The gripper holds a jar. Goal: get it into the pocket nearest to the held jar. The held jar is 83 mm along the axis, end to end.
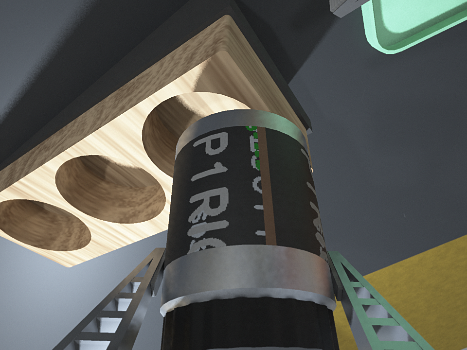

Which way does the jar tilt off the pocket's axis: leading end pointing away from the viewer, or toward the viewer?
Toward

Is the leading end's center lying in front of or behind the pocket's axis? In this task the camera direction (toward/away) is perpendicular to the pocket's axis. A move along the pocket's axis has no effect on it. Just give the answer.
In front

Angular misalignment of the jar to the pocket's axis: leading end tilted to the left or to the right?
Left

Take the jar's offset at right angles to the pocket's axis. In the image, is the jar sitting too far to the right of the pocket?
Yes

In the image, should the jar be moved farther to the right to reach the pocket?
No
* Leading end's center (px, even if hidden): (241, 152)
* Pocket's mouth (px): (206, 146)
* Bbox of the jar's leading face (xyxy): [181, 109, 301, 184]
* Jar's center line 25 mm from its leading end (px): (243, 200)
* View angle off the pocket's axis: 43 deg
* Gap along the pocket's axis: 15.5 mm
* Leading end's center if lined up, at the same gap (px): (203, 168)
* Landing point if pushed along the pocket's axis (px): (241, 130)
